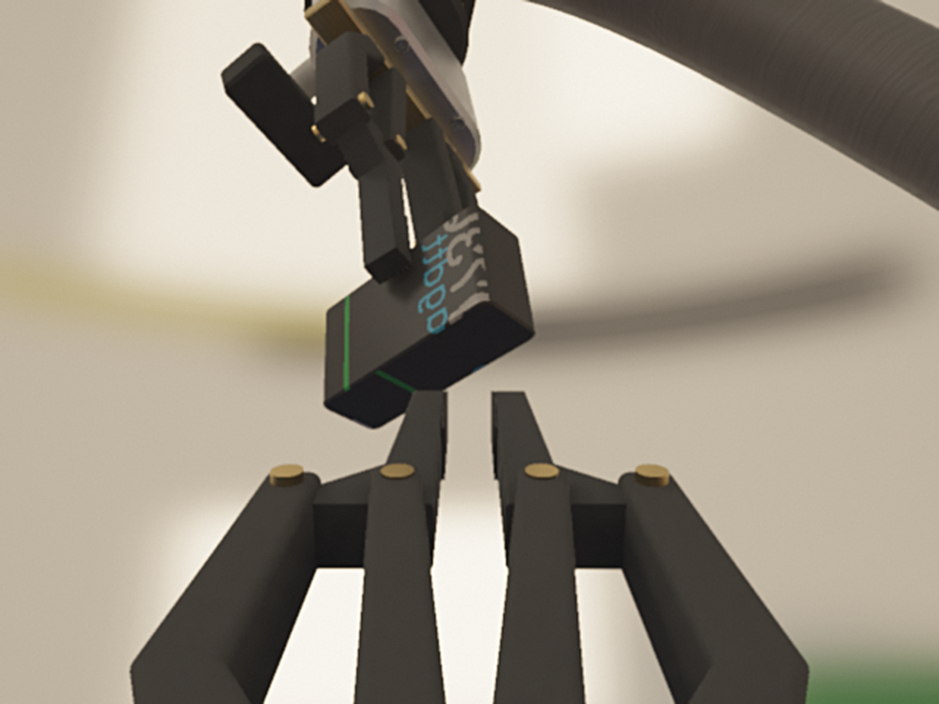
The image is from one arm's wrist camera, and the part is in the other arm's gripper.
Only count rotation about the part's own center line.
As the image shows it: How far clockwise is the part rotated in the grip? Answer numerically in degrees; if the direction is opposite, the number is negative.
-9.8
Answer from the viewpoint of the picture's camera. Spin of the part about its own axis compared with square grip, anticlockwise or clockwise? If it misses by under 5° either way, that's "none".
anticlockwise
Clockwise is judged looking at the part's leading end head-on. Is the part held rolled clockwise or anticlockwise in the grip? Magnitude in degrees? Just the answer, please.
anticlockwise, 9.8°
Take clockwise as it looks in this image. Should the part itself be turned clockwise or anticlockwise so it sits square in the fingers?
clockwise
